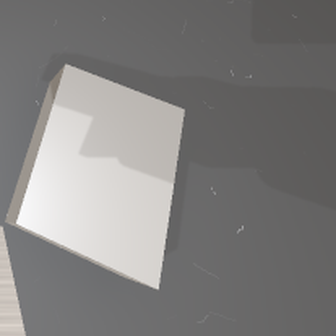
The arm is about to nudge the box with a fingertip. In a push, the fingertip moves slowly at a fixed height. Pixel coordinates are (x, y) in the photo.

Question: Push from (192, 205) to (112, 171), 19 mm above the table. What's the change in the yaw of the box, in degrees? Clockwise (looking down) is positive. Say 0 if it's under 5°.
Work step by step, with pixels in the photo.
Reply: In the photo, it goes mostly left.
The center of mass is at (93, 166).
The push's line passes through the center of mass.
Pushing left, through the center of mass, slides it with almost no turn.
Answer: 0
